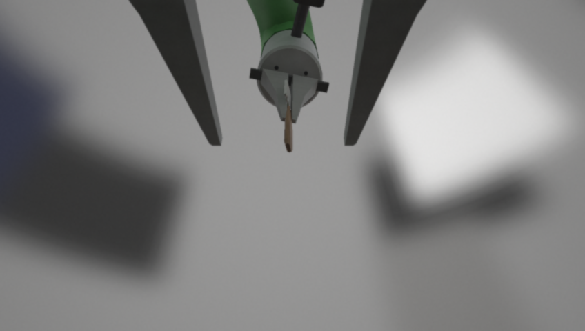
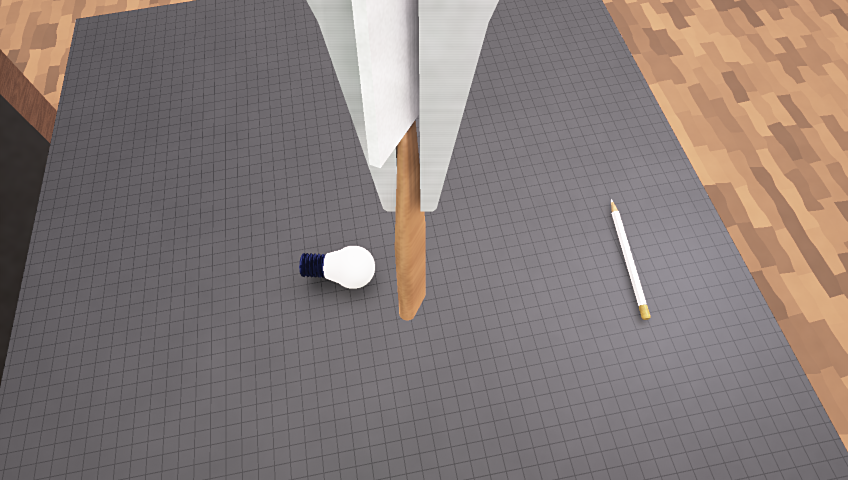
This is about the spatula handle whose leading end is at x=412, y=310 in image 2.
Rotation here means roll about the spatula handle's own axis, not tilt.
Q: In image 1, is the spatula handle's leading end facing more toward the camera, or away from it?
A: Toward

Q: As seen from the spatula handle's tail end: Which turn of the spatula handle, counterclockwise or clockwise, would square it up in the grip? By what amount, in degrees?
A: Counterclockwise, 24 degrees

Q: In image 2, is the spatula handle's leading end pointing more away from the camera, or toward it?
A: Away
